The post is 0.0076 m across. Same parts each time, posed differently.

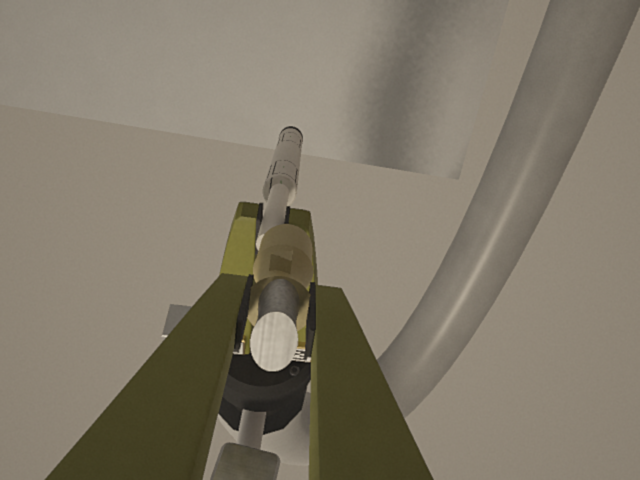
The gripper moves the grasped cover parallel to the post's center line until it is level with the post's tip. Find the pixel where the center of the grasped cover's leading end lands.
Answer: (286, 246)

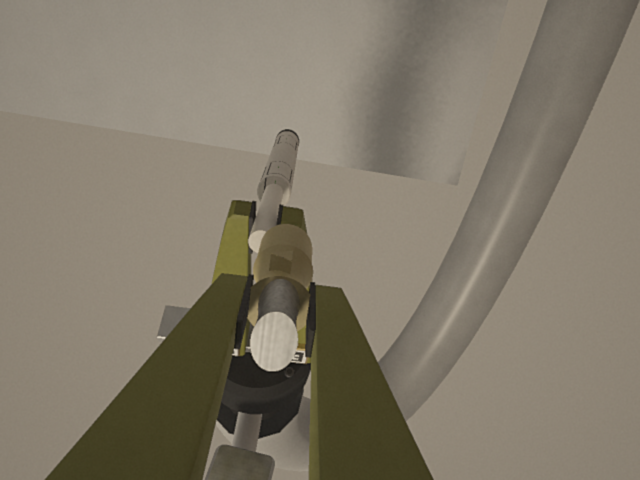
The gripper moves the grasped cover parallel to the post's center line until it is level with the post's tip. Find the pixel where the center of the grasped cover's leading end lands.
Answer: (286, 246)

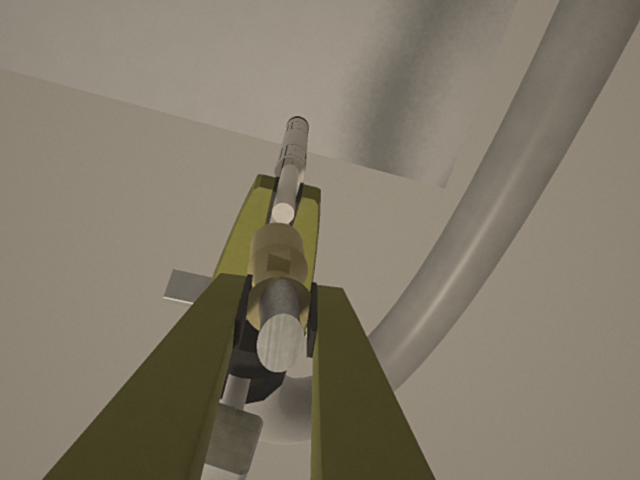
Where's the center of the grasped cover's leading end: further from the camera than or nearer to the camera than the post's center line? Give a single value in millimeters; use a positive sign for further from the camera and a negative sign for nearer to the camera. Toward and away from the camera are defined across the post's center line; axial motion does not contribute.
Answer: +2.5
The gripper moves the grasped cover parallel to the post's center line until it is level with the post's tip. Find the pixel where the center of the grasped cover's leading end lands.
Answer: (281, 220)

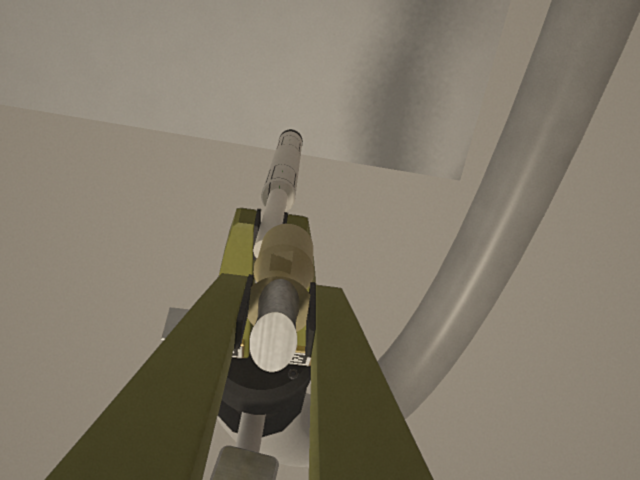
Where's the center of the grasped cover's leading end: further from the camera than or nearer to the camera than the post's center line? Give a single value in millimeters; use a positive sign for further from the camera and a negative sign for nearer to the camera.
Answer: -2.7
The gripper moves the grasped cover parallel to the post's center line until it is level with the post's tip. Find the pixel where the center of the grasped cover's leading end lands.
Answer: (287, 246)

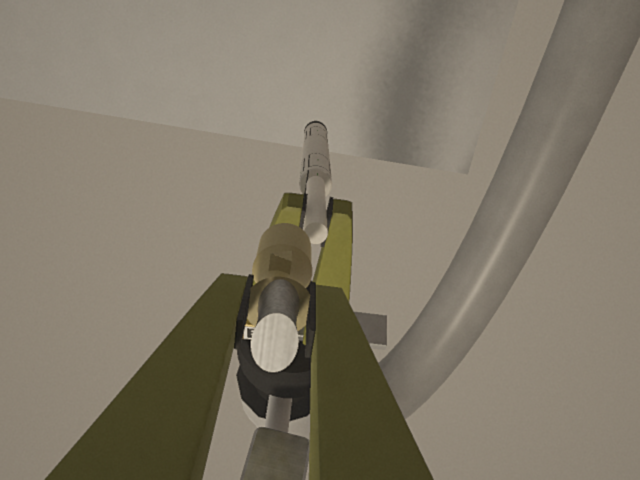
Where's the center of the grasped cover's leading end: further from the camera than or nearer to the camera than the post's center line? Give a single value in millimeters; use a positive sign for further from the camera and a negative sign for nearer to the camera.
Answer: +1.4
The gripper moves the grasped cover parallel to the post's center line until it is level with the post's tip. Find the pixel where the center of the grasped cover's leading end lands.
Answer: (286, 235)

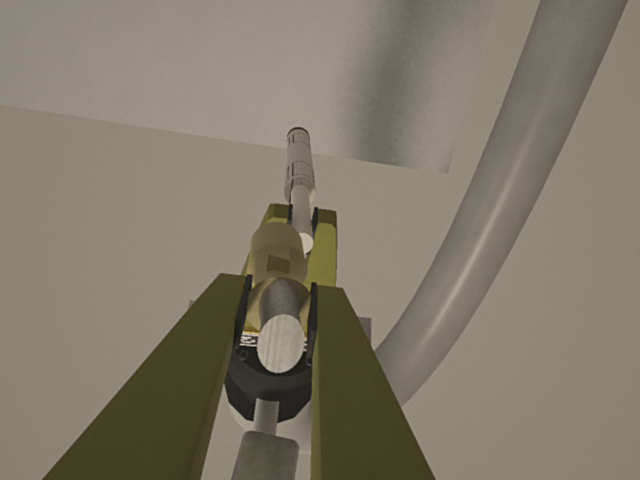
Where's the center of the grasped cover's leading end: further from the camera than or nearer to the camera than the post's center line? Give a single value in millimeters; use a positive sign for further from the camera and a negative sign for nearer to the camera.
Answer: -4.4
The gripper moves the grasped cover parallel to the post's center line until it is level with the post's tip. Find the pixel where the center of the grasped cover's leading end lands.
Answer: (277, 230)

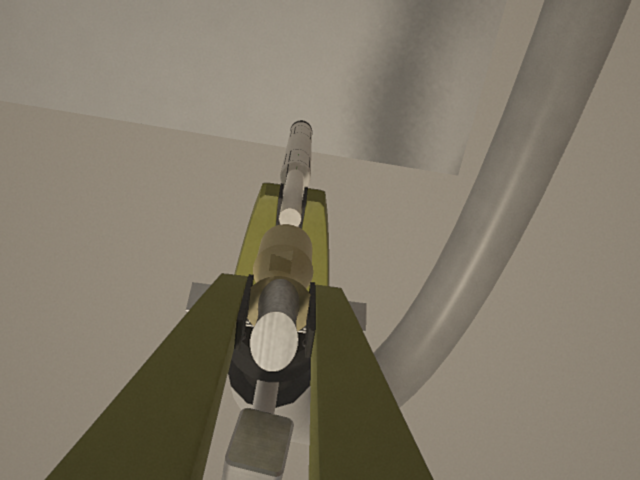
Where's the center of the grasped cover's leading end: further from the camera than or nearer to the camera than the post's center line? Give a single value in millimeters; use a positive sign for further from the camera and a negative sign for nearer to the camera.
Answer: 0.0
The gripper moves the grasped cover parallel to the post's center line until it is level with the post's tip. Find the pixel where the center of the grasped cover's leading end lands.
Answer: (290, 218)
